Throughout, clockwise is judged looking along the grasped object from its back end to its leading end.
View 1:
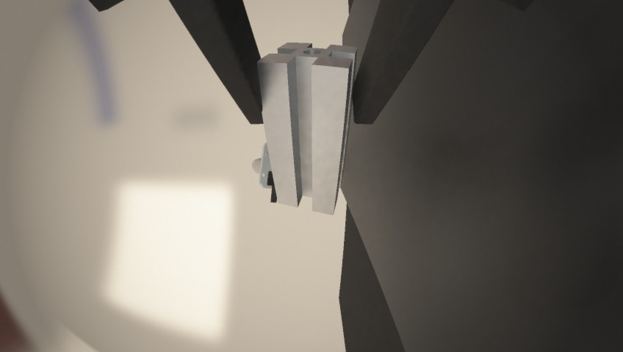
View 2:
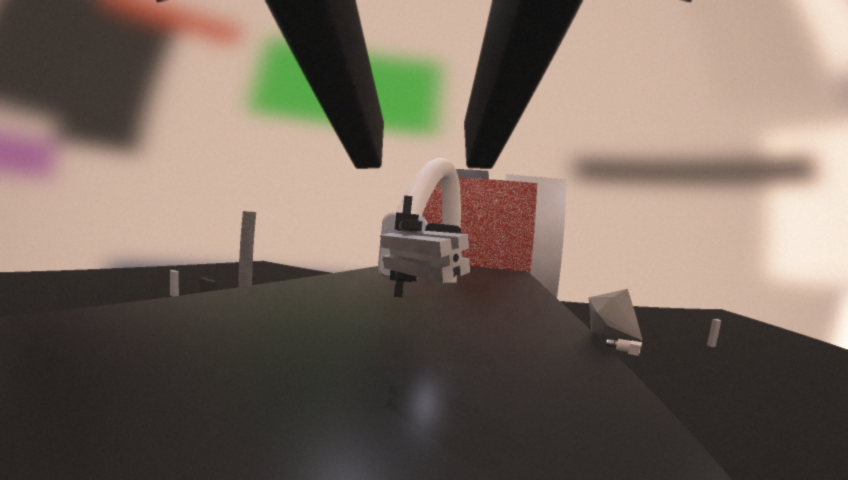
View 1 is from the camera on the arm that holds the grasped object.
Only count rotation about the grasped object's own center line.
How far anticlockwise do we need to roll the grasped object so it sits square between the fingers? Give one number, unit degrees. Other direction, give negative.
15

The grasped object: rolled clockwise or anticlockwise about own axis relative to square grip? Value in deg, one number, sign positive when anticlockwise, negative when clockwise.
-15
